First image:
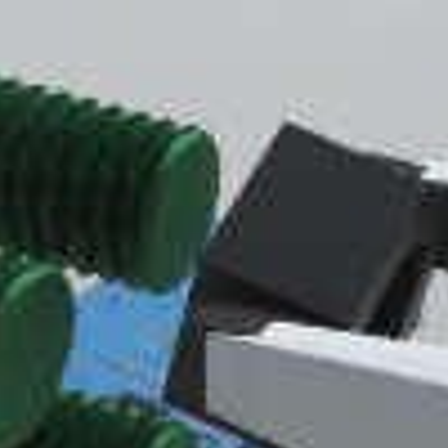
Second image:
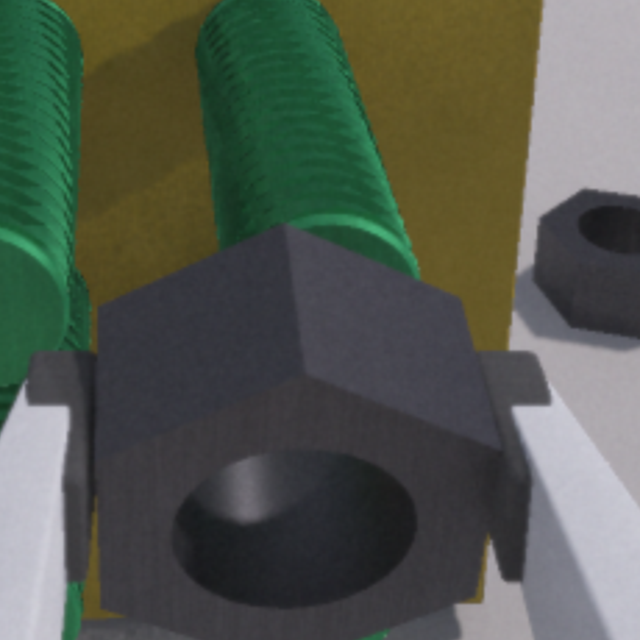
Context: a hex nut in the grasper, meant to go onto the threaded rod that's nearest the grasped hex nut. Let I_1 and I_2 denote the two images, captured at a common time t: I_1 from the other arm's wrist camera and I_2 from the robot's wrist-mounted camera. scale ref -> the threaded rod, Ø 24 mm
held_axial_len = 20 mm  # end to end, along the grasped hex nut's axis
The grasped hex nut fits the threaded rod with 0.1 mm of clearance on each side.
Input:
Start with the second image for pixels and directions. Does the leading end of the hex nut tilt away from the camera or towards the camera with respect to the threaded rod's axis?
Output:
Towards
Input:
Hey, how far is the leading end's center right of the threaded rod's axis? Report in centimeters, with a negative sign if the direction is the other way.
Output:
-0.72
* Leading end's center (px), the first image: (244, 263)
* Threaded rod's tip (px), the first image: (185, 214)
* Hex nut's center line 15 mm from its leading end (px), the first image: (347, 310)
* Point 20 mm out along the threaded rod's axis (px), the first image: (323, 252)
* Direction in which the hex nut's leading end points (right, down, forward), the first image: [-0.90, -0.39, 0.16]
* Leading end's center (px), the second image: (275, 373)
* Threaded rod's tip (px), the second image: (326, 303)
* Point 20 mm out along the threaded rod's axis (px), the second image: (352, 416)
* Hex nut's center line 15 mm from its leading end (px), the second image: (289, 486)
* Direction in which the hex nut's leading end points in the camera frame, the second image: [-0.04, -0.53, 0.85]
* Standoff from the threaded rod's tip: 1.19 cm
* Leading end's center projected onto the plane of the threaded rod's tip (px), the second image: (265, 309)
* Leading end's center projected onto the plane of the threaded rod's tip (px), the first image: (161, 239)
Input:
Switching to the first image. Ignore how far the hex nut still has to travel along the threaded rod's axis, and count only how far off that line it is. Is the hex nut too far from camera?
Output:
No
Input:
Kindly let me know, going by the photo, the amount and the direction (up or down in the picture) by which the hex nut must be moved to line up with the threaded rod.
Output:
Up, 4.2 mm
